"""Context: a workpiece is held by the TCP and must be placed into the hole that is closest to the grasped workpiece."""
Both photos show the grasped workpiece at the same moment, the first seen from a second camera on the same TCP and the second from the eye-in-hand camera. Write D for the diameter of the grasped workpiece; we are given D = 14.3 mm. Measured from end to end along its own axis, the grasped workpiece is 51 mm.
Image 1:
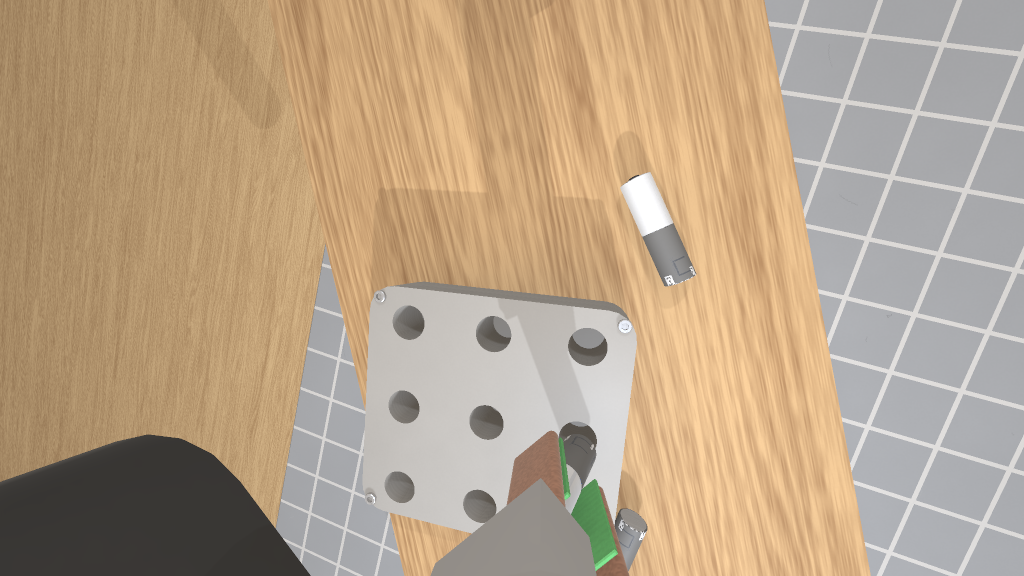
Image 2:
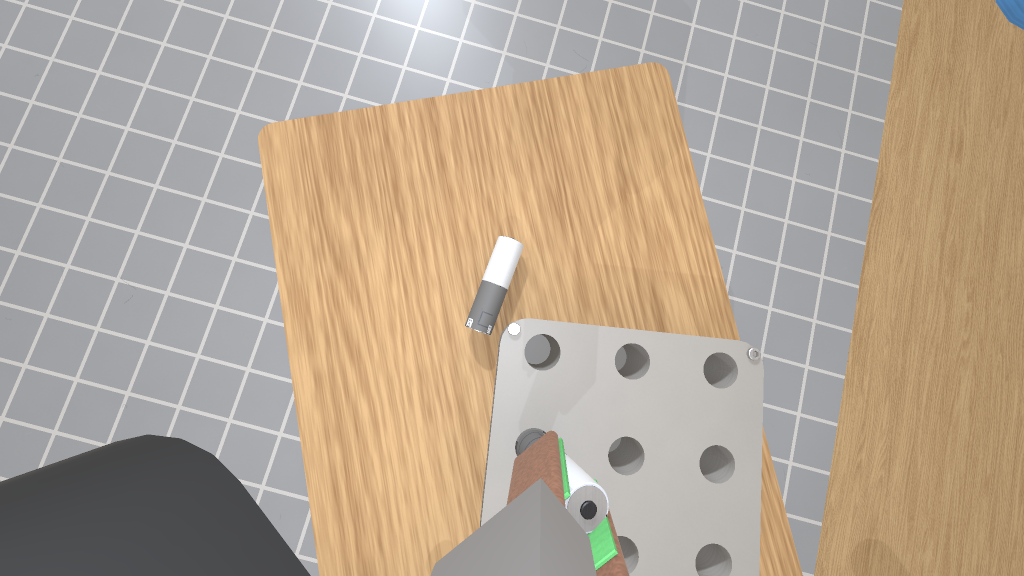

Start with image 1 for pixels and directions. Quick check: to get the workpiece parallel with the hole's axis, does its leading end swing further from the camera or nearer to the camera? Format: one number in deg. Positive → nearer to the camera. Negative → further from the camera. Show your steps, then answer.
Leading end at [579, 450]
10 mm back along its center line: [572, 461]
If it were straight, that would be at [578, 463]
The difference has a component of 0.7 px nearer to the camera
At about 2.43 px/mm, that's 0.7 / 2.43 = 0.3 mm
Its back end leans asin(0.3 / 10) = 2° that way, so its leading end points further from the camera
So: 2

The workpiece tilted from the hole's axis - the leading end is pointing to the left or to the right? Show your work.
Leading end at [579, 450]
10 mm back along its center line: [572, 461]
If it were straight, that would be at [578, 463]
The difference has a component of 5.6 px to the left
At about 2.63 px/mm, that's 5.6 / 2.63 = 2.1 mm
Its back end leans asin(2.1 / 10) = 12° that way, so its leading end points to the right
So: Right

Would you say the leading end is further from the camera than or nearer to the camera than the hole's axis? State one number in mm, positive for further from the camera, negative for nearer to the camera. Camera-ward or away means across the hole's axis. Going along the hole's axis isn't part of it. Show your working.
Image 1: leading end at [579, 450], hole at [577, 439]
Image 2: leading end at [532, 446], hole at [533, 447]
Let g be the gap along the axis, d the offset away from image 1's camera, and s the offset to the right in image 1
s ≈ 1.0 mm
In image 1 it looks 4.0 mm out along the axis: 0.46 g + 0.89 d - 0.01 s = 4.0
In image 2 it looks -0.3 mm out along the axis: 0.31 g - 0.87 d - 0.37 s = -0.3
Solving: g = 5.3 mm, d = 1.8 mm
So: 1.8

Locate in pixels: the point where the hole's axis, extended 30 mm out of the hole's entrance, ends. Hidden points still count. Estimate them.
[574, 481]

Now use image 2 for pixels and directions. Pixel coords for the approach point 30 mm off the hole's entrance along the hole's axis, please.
[542, 474]

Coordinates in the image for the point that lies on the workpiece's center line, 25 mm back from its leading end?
[555, 472]

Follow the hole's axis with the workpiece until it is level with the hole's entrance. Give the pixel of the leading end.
[531, 442]

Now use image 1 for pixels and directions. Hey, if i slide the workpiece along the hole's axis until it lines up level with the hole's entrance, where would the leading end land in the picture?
[579, 444]
